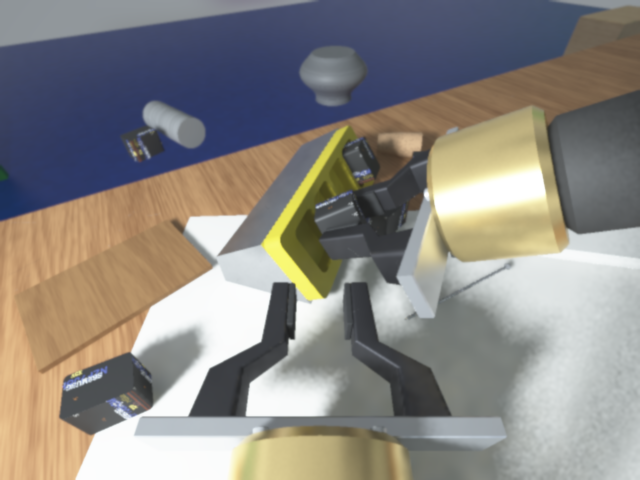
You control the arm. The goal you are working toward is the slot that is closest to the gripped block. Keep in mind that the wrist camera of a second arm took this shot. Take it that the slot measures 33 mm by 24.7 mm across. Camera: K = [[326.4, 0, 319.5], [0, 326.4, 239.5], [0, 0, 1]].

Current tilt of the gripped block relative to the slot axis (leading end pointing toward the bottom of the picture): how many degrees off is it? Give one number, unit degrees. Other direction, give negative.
7
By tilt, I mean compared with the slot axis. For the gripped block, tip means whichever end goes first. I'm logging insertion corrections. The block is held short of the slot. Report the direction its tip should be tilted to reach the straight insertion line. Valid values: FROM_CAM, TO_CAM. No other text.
FROM_CAM
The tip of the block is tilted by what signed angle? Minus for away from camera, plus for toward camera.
+20°
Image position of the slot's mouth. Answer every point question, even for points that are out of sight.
(317, 240)
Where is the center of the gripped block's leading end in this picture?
(326, 230)
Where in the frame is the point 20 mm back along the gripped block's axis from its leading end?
(359, 217)
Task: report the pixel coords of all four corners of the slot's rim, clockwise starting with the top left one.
(309, 205), (337, 246), (325, 275), (293, 233)
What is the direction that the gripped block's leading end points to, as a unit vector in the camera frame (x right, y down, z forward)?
[-0.90, 0.35, 0.27]
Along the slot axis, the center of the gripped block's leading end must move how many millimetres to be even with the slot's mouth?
7.2 mm
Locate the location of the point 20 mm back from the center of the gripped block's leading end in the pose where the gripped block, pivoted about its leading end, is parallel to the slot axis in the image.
(357, 223)
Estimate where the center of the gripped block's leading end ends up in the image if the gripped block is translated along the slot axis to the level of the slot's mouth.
(316, 233)
